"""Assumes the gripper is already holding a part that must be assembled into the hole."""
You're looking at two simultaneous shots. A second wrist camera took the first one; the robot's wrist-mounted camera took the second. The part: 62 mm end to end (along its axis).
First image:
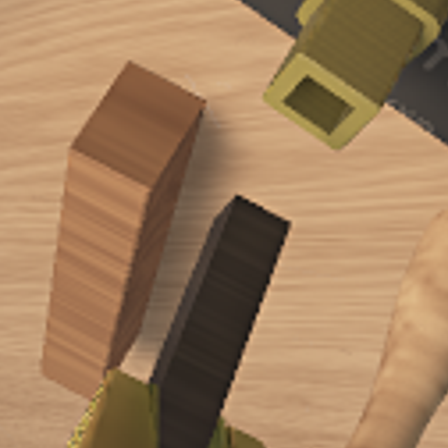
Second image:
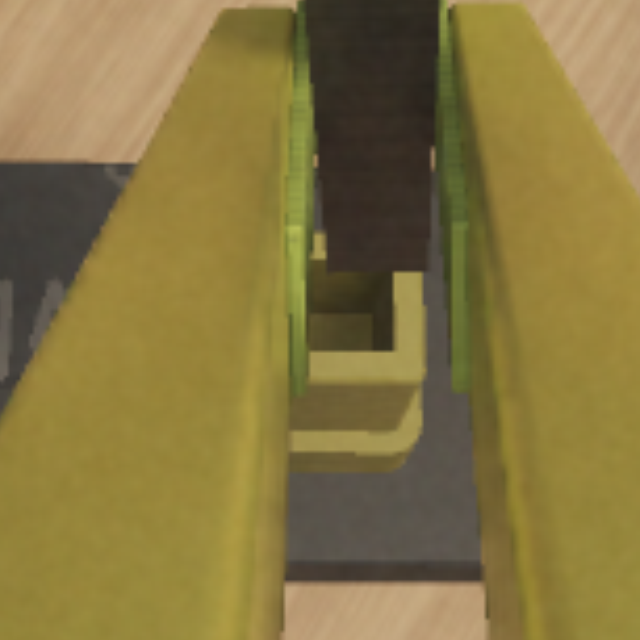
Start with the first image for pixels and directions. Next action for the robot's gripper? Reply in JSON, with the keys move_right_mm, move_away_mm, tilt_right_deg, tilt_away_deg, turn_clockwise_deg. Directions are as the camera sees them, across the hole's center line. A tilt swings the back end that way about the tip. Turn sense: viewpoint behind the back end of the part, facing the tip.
{"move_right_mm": 0.0, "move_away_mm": -0.1, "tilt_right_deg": -7, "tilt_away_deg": 0, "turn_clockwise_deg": 0}
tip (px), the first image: (252, 220)
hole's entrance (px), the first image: (318, 105)
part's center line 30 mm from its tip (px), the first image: (176, 415)
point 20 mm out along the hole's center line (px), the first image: (258, 210)
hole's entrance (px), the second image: (347, 304)
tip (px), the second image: (376, 223)
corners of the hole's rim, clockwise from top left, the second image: (300, 258), (393, 260), (395, 351), (301, 350)
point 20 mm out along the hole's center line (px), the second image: (374, 231)
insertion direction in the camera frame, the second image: [-0.12, 0.49, 0.86]
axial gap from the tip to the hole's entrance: 22 mm
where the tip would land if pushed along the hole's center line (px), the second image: (347, 303)
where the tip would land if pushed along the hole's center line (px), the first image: (318, 105)
